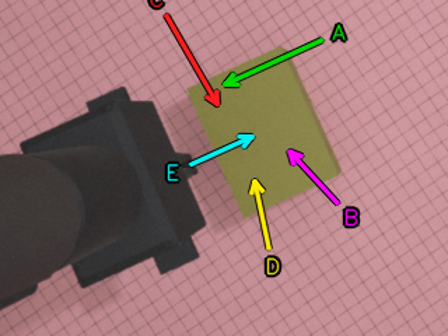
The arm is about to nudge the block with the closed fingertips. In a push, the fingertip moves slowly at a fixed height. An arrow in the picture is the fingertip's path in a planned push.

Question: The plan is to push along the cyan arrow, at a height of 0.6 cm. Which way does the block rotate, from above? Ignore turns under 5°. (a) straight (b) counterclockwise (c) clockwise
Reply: a
